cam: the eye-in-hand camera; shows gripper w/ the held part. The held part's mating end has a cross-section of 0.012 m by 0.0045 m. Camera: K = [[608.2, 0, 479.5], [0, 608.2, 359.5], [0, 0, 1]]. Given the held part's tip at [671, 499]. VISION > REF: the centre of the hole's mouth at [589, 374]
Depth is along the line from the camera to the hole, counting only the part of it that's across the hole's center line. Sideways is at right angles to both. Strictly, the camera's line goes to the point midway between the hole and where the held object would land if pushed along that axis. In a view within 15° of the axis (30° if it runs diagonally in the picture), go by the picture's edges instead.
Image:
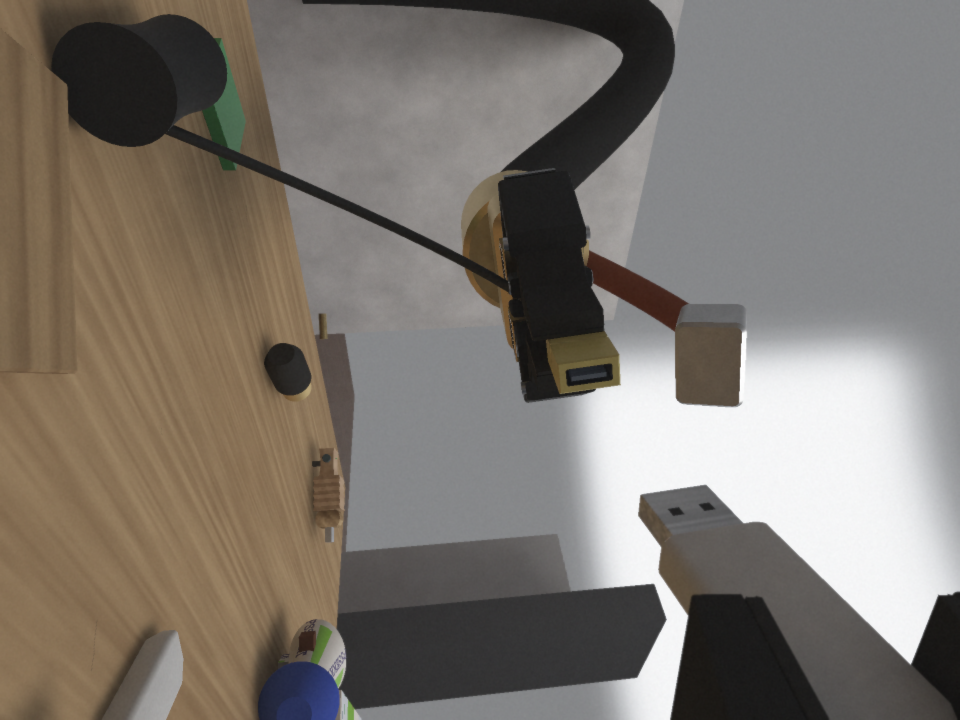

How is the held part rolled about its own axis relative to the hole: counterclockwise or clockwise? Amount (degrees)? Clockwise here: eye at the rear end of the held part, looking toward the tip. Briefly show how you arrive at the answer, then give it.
Across its tip, its midline runs from [638, 504] to [704, 494]
Matched to the hole, that would run from [638, 508] to [704, 490]
So it's rolled about 7° clockwise
So: Clockwise, 7°
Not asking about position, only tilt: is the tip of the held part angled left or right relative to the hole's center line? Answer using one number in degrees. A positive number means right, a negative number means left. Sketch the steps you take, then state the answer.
Tip at [671, 499]
30 mm back along its center line: [794, 644]
If it were straight, that would be at [753, 652]
The difference has a component of 41.1 px right
At about 8.48 px/mm, that's 41.1 / 8.48 = 4.8 mm
Its rear end leans asin(4.8 / 30) = 9° that way, so its tip points left
So: -9
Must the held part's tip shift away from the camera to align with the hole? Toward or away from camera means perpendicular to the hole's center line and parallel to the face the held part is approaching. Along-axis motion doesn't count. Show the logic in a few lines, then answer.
Tip at [671, 499], hole at [589, 374]
Gap along the axis ≈ 66.3 mm
Pushed straight in, it lands at [589, 345]
Its miss has a component of 26.1 px toward the camera
Scale that way ≈ 3.33 px/mm
Offset = 26.1 / 3.33 = 7.8 mm
So: Yes
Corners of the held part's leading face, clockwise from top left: [639, 493], [706, 483], [702, 505], [637, 516]
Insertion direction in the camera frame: [-0.04, -0.41, 0.91]
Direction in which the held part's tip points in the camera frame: [-0.21, -0.38, 0.90]
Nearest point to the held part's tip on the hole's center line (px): [668, 540]
